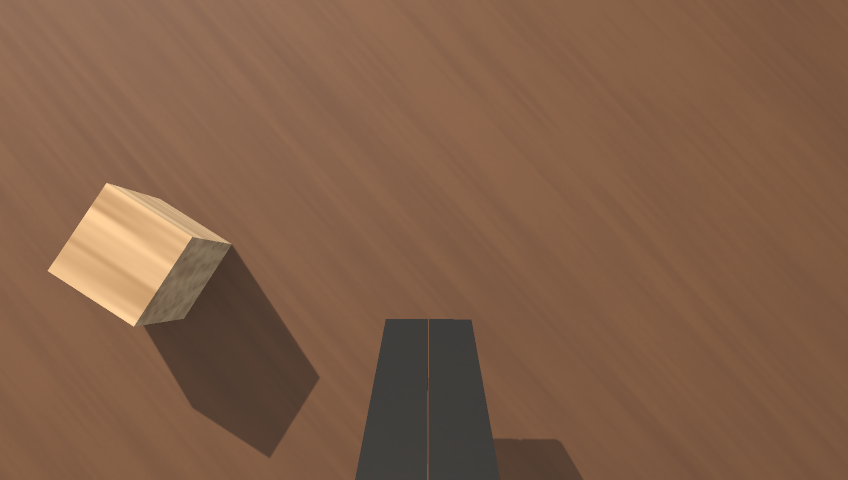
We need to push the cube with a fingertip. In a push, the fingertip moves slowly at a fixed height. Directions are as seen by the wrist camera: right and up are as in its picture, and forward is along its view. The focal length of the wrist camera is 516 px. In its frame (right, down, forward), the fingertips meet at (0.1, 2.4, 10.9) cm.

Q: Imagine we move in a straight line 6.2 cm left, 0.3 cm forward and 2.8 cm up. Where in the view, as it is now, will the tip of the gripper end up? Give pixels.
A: (143, 221)

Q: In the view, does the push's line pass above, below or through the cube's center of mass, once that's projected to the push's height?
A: Above it

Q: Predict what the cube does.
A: It slides, and turns counterclockwise by about 30° (seen from above).

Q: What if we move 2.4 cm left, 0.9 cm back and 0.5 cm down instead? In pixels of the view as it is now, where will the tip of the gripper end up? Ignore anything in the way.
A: (307, 392)
